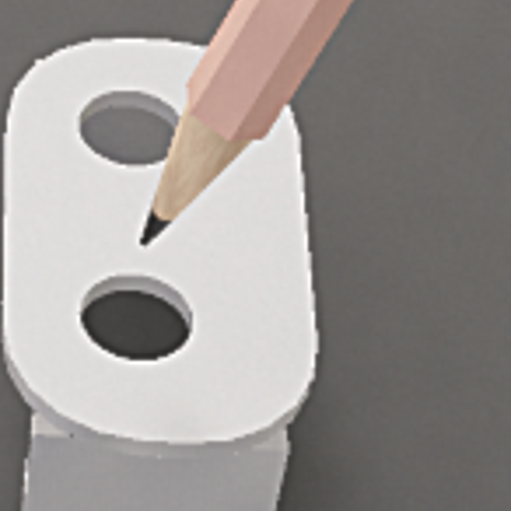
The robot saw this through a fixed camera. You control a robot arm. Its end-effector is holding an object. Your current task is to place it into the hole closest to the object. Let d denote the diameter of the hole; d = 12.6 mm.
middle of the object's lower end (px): [143, 243]
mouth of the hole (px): [136, 316]
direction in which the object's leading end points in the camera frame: [-0.37, 0.75, 0.55]
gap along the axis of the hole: 11.3 mm
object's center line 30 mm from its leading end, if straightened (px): [175, 42]
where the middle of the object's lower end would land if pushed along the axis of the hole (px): [132, 312]
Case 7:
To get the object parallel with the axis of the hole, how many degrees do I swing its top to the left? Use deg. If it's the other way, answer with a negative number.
18
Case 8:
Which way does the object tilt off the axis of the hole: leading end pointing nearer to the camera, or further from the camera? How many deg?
nearer, 10°
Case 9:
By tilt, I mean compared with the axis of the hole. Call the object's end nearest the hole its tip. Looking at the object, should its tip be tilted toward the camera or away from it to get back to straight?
away
